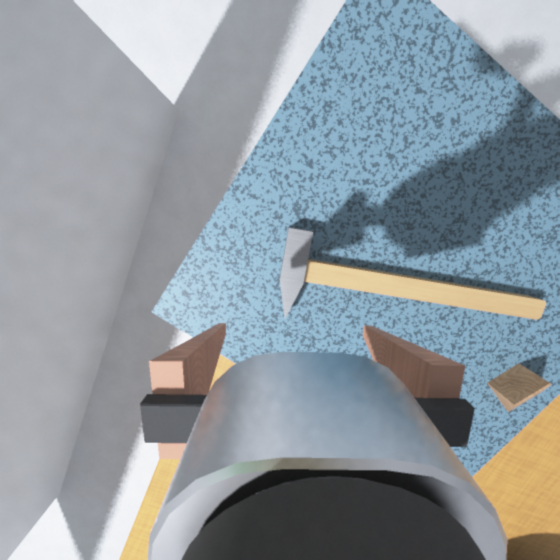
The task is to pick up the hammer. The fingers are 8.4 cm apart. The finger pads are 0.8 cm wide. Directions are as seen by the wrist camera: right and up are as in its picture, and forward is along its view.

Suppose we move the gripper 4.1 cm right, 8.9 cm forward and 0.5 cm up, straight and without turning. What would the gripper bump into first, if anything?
The hammer

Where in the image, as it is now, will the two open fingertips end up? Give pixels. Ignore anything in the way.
(289, 306) and (379, 307)

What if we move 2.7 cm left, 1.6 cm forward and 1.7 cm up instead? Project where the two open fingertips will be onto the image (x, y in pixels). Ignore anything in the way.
(190, 299) and (315, 301)

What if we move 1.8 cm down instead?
(226, 358) and (363, 360)

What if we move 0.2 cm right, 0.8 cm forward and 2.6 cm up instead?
(231, 286) and (362, 288)

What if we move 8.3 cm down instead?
(225, 463) and (363, 465)
